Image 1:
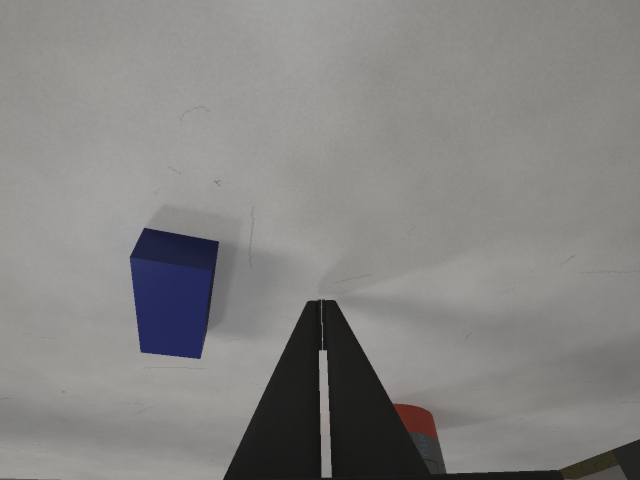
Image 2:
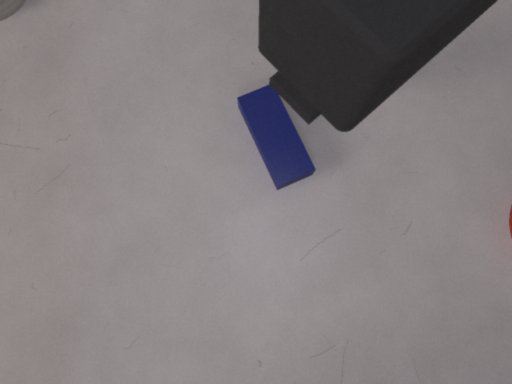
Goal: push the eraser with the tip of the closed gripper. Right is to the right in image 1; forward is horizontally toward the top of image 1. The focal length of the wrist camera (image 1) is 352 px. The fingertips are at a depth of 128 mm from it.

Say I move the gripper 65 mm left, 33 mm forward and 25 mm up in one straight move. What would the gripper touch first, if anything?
Nothing

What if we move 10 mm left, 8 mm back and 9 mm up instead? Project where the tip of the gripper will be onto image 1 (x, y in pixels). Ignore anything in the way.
(293, 339)

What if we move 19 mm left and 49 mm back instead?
(280, 368)
